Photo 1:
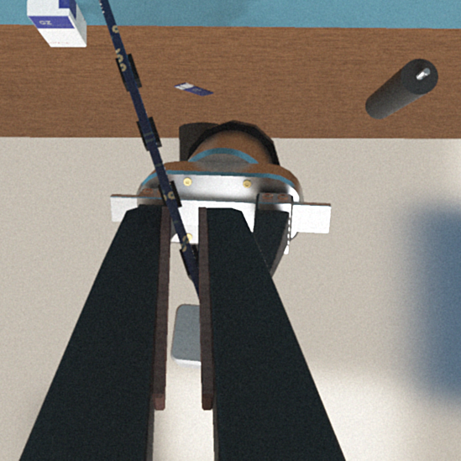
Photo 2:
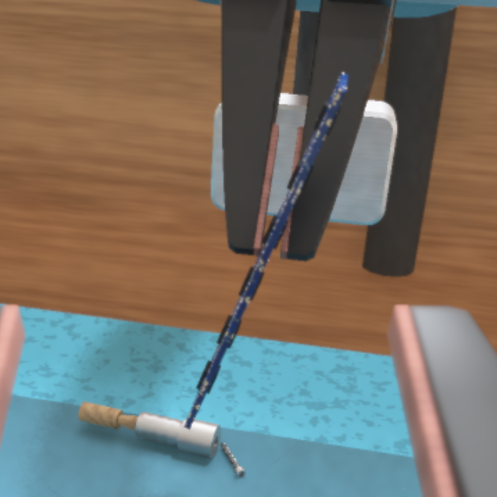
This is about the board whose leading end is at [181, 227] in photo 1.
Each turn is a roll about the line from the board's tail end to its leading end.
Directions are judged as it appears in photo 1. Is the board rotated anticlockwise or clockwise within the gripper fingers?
anticlockwise

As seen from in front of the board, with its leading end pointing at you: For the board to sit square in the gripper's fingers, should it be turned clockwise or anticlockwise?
anticlockwise

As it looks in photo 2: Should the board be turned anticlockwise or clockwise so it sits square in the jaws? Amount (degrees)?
anticlockwise, 19°

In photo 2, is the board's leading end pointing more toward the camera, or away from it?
toward

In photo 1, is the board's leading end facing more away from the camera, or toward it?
away

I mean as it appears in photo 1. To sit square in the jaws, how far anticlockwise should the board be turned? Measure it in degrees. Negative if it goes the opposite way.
-19
